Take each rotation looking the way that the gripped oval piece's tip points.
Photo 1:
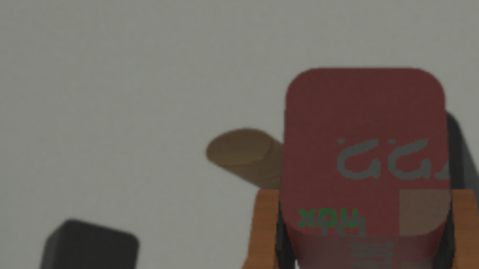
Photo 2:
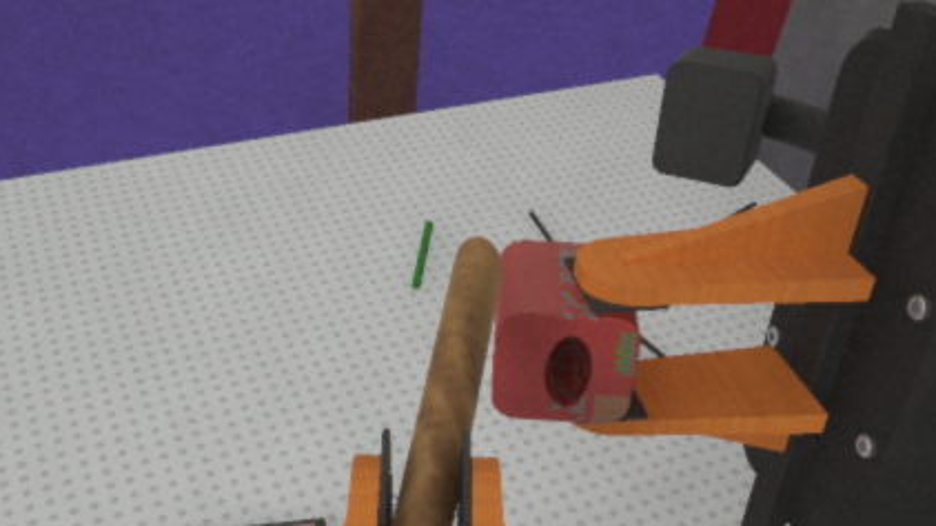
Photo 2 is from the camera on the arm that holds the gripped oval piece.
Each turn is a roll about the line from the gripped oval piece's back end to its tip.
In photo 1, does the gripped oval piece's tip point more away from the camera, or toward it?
toward
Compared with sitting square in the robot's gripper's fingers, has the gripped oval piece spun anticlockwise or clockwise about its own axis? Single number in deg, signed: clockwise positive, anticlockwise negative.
-2.3
